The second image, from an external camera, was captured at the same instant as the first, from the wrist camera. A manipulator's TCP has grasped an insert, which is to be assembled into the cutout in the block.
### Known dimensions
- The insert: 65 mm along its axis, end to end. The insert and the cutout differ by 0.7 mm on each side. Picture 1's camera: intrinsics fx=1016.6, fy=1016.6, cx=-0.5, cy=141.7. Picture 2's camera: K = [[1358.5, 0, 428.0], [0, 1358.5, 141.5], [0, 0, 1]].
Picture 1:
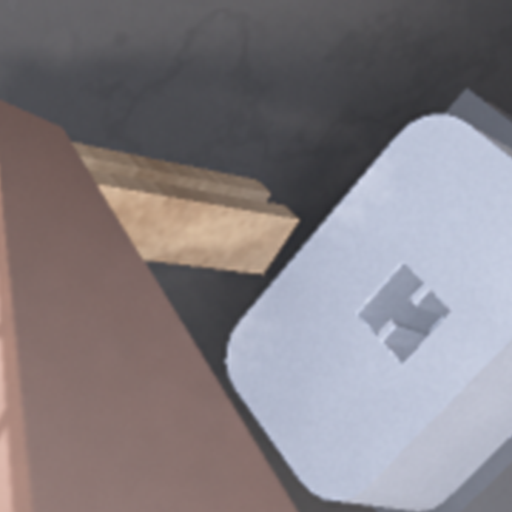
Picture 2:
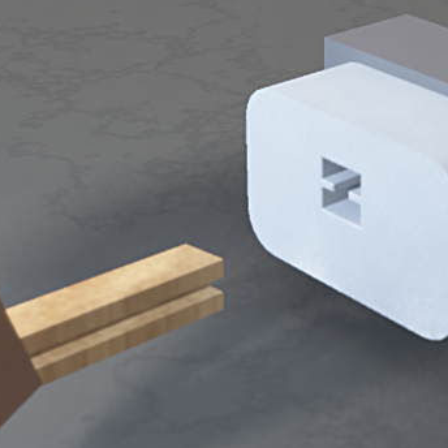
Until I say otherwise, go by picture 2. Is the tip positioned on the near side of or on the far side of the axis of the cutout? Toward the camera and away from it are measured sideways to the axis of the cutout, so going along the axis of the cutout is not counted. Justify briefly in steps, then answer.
Picture 2: tip at (204, 276), cutout at (340, 192)
Picture 1: tip at (259, 226), cutout at (401, 312)
Let g be the gap along the axis, d the offset away from picture 2's camera, and s the offset downward in picture 2
s ≈ 5.3 mm
In picture 2 it looks 28.0 mm out along the axis: 0.8 g + 0.6 d - 0.01 s = 28.0
In picture 1 it looks -5.1 mm across the axis (down is positive): -0.99 d + 0.12 s = -5.1
Solving: g = 30.7 mm, d = 5.8 mm
Answer: far side
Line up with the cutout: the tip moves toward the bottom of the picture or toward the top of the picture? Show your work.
Tip at (204, 276), cutout at (340, 192)
Gap along the axis ≈ 30.8 mm
Pushed straight in, it lands at (333, 224)
Its miss has a component of 27.5 px toward the bottom of the picture
Scale that way ≈ 5.2 px/mm
Offset = 27.5 / 5.2 = 5.3 mm
Answer: up
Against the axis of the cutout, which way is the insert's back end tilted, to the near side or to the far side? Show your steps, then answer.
If it were straight, the insert would be seen about 59° from end-on
It's seen about 52° from end-on
Its back end leans 59 - 52 = 7° to the near side, so its tip points to the far side
Answer: near side
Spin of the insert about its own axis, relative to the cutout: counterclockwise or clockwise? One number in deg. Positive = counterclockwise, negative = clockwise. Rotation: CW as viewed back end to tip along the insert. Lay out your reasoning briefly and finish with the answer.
Across its tip, its midline runs from (204, 251) to (204, 301)
Matched to the cutout, that would run from (205, 251) to (203, 300)
So it's rolled about 2° counterclockwise
Answer: +2
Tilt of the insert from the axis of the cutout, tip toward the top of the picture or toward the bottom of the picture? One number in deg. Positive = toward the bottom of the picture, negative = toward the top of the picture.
0
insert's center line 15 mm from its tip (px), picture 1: (188, 214)
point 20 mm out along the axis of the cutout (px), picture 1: (326, 286)
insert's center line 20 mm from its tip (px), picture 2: (115, 311)
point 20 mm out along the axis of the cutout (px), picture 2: (257, 223)
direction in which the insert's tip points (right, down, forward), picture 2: [0.62, -0.22, 0.75]
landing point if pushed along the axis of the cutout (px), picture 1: (379, 270)
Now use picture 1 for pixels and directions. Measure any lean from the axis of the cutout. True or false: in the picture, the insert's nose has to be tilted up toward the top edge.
False
